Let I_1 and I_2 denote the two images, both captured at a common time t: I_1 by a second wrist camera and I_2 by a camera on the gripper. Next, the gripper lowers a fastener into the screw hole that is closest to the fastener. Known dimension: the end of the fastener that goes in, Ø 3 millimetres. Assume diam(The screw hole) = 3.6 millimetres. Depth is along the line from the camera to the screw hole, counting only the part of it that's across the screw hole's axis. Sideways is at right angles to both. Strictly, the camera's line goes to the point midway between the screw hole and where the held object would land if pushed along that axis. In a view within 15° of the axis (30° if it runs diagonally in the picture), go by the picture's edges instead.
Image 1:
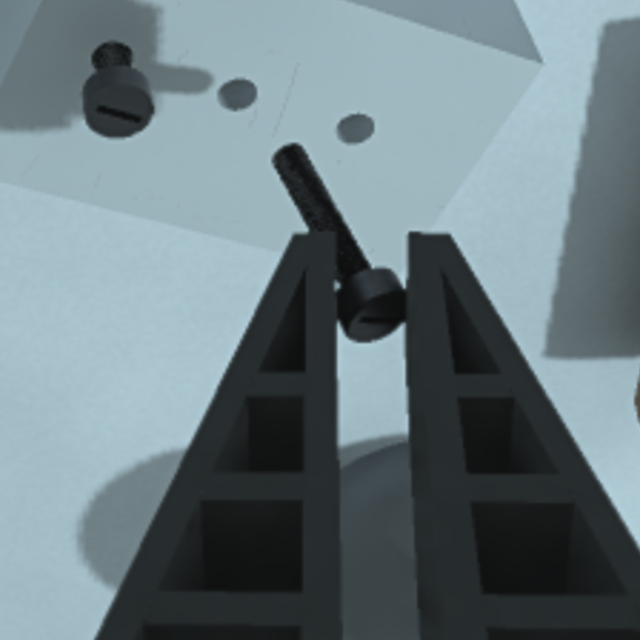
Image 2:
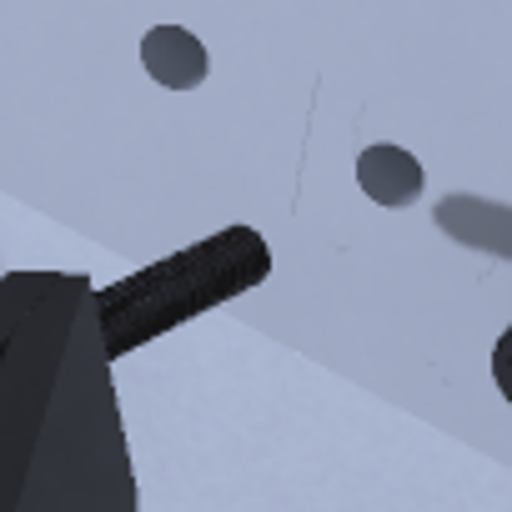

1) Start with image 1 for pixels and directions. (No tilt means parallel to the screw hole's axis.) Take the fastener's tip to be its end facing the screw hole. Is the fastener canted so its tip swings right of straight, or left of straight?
Left
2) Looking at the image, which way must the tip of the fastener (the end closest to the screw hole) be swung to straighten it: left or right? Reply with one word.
right
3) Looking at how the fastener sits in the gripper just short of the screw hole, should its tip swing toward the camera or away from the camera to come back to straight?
Its tip should swing 9° away from the camera.
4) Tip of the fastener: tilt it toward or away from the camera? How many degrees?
Away, 9°
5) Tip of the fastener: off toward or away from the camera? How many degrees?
Toward, 9°
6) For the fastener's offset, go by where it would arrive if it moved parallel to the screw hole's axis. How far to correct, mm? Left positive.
3.0 mm
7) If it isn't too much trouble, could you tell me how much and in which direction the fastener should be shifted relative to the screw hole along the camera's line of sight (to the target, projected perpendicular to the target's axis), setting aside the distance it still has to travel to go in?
0.6 mm toward the camera
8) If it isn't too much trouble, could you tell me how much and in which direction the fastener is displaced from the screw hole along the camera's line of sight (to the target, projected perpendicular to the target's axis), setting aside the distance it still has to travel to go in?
0.6 mm away from the camera
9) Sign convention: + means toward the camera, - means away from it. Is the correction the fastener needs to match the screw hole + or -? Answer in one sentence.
The correction is +.
